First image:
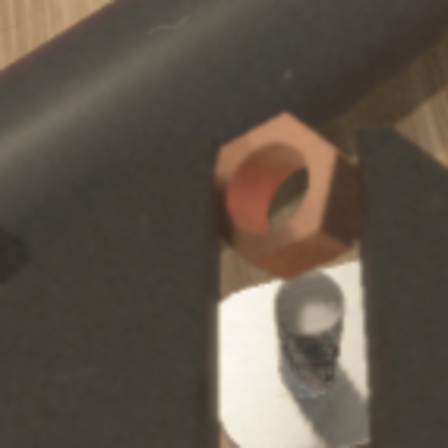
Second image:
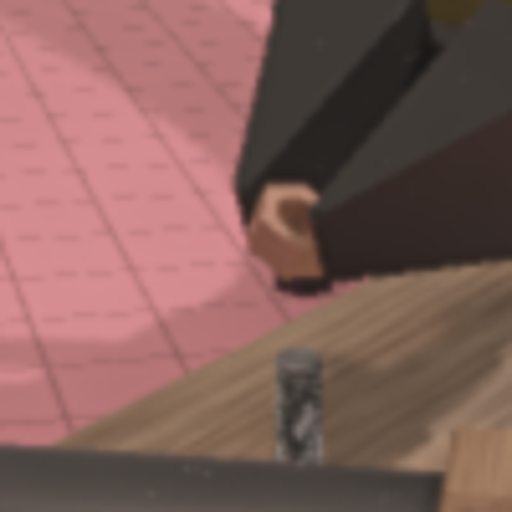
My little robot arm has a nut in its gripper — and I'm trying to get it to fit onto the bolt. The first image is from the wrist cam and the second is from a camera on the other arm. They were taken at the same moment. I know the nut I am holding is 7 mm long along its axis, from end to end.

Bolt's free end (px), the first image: [309, 302]
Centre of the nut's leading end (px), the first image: [306, 209]
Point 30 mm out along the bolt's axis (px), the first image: [309, 197]
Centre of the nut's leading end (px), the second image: [286, 248]
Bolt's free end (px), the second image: [299, 356]
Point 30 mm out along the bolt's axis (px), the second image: [300, 175]
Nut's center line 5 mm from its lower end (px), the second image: [298, 225]
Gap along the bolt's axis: 19 mm
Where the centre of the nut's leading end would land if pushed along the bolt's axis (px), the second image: [285, 362]
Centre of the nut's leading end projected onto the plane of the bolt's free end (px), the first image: [306, 273]
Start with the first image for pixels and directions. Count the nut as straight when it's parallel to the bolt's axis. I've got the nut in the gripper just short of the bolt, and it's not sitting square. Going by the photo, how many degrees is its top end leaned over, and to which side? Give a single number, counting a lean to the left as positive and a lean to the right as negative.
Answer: 31°
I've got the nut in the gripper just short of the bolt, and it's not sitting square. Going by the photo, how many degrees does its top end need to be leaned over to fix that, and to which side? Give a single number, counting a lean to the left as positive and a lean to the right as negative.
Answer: -31°
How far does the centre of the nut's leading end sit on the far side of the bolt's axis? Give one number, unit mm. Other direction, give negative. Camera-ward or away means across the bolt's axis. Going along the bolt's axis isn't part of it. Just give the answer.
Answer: 3
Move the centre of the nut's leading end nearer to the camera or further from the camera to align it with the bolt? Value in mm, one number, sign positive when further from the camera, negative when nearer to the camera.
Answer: -3
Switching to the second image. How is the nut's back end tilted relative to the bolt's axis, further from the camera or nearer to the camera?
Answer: Nearer
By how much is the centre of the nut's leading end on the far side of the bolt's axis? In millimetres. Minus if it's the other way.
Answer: -3
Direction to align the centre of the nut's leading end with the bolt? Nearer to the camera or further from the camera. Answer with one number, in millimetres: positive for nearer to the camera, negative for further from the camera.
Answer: -3
